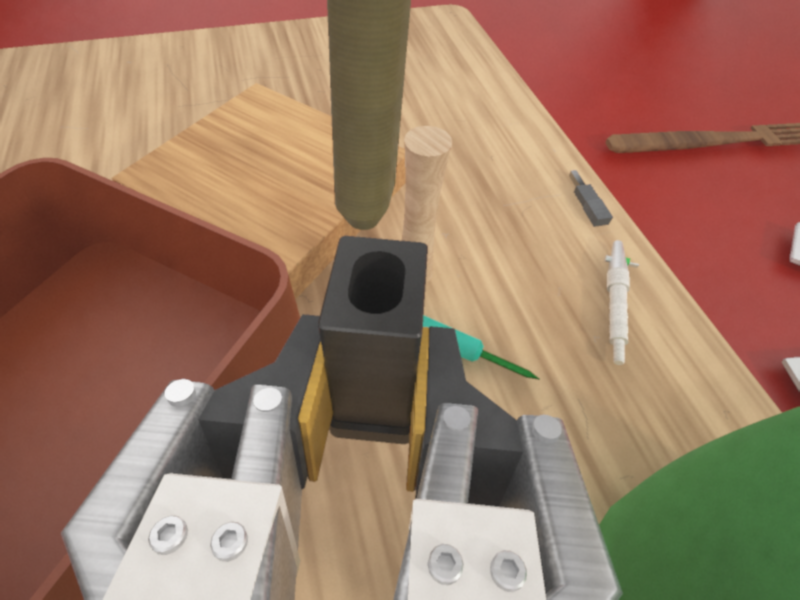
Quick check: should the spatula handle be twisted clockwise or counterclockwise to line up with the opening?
counterclockwise
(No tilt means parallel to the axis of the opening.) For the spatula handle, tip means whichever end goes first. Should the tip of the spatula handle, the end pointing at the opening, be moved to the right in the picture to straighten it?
Yes
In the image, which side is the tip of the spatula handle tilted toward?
Left
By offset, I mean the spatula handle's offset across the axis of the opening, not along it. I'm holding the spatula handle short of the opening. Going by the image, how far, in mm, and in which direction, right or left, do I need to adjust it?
1.8 mm, right
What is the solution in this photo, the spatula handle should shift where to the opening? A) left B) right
B
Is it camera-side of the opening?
Yes.
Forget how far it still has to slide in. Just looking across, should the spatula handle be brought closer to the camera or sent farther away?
farther away
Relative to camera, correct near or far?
Far
